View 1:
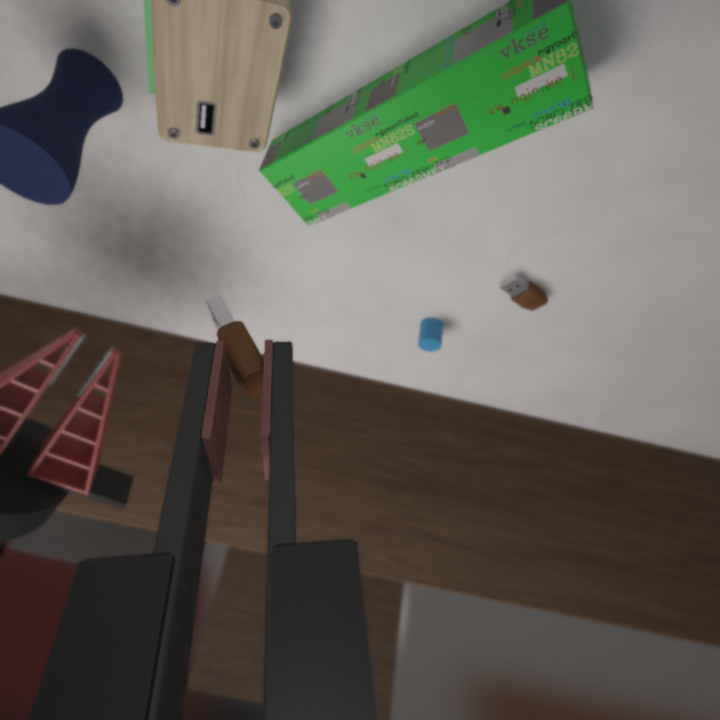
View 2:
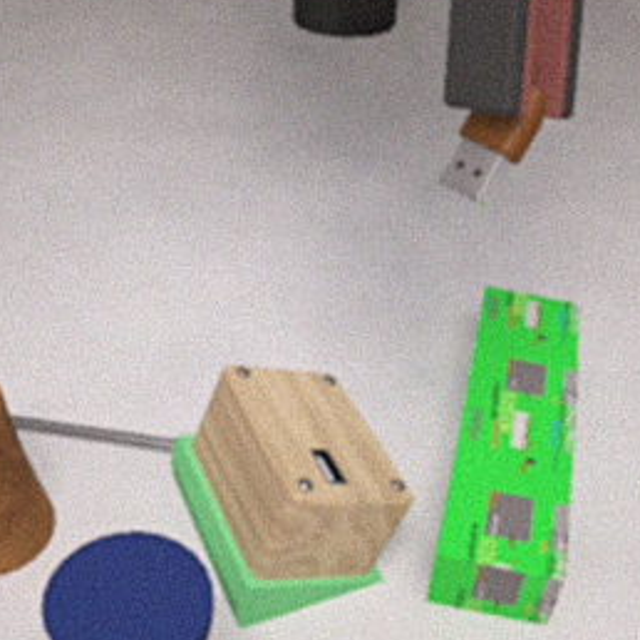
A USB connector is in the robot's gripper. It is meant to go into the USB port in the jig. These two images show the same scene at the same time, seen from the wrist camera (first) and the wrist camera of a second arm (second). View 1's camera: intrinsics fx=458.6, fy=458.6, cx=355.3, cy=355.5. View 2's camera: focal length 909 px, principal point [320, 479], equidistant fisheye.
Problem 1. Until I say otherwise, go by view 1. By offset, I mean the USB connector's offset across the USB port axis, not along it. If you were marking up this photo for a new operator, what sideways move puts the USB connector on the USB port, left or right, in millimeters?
Right, 4 mm

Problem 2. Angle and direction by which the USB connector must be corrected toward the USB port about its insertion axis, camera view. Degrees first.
13° clockwise

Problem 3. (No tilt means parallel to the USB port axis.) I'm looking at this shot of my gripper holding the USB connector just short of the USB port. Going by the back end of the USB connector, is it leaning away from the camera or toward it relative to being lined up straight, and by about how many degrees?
Toward the camera, 11°

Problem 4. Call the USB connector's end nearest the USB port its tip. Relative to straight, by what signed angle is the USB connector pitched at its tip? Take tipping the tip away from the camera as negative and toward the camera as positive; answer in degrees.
-11°

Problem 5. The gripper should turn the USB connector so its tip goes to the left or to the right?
So the tip goes to the right.

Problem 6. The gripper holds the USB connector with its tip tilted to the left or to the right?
The tip is tilted to the left.

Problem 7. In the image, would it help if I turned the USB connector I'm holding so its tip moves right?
Yes
